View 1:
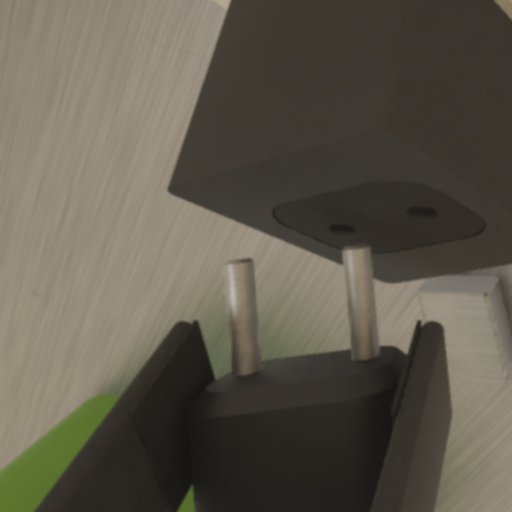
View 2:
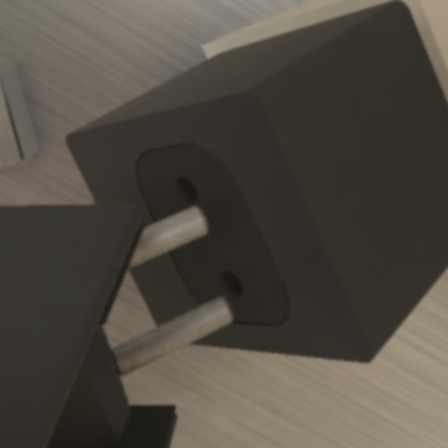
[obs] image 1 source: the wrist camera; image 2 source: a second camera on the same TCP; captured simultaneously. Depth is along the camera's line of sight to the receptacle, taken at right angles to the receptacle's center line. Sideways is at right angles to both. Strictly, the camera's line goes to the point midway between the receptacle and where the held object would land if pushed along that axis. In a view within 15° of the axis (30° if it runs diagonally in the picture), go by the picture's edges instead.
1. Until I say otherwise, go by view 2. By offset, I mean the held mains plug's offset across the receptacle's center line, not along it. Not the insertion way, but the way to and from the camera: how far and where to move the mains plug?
15.8 mm farther from the camera
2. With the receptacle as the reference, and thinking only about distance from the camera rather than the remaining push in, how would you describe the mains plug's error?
Closer to the camera than the target
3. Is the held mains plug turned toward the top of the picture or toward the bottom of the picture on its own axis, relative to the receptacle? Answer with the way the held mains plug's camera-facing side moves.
Down
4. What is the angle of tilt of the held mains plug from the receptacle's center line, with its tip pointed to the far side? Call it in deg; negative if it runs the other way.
-23.6
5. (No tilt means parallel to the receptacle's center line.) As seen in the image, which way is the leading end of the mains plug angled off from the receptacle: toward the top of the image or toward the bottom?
bottom
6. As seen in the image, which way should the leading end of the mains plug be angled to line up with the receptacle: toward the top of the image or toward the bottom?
top
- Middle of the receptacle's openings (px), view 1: (381, 221)
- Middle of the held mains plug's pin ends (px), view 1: (297, 252)
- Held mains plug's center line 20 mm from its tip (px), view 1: (308, 377)
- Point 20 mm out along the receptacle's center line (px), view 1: (364, 329)
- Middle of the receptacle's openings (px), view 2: (209, 237)
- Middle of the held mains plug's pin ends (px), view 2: (217, 264)
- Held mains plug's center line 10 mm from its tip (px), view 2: (153, 294)
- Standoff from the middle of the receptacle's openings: 10.9 mm
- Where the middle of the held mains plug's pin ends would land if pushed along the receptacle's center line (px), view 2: (264, 225)
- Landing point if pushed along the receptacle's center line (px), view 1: (310, 190)
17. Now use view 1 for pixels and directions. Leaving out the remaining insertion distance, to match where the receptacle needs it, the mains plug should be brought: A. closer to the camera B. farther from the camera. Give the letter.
B
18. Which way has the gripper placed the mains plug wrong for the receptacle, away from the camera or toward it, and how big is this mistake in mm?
Toward the camera, 10.1 mm.
